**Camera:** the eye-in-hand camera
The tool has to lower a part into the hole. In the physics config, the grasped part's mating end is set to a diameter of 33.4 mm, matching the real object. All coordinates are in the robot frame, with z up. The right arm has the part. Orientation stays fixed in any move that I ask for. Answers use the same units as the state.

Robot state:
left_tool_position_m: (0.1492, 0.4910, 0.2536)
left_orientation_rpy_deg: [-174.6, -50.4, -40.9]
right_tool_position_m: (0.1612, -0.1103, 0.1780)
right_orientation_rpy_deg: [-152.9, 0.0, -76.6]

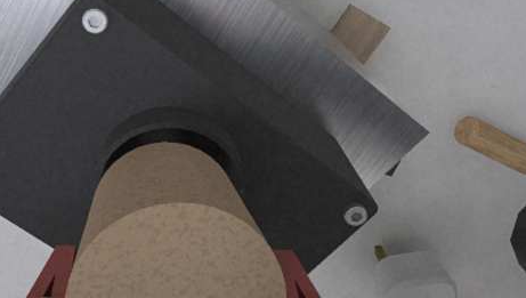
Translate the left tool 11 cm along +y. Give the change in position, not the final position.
(0.0000, 0.1100, 0.0000)
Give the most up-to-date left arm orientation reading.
[-174.6, -50.4, -40.9]
